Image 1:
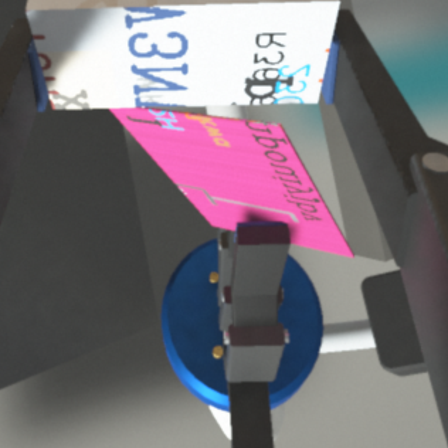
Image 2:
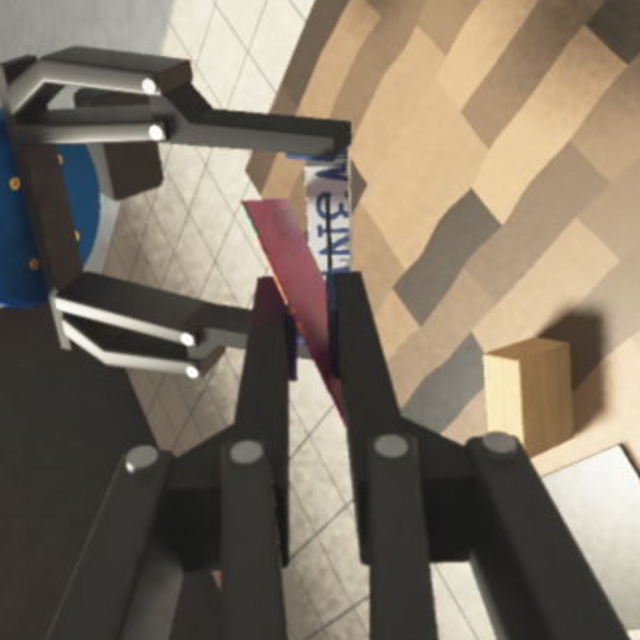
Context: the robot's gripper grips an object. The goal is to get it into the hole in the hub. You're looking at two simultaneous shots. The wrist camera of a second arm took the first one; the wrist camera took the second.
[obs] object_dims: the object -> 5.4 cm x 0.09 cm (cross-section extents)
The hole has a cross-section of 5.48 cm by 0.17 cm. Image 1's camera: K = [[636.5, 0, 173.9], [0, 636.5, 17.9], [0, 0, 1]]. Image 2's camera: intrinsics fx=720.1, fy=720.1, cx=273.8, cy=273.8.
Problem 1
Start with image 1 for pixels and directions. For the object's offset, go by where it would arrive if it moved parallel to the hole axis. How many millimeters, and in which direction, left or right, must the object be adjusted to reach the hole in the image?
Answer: 2.7 mm, left
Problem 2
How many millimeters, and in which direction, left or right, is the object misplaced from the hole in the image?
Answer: 2.7 mm, right
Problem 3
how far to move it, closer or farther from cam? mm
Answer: farther, 2.0 mm
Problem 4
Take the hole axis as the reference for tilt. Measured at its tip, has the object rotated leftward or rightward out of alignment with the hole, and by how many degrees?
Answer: Leftward, 22°
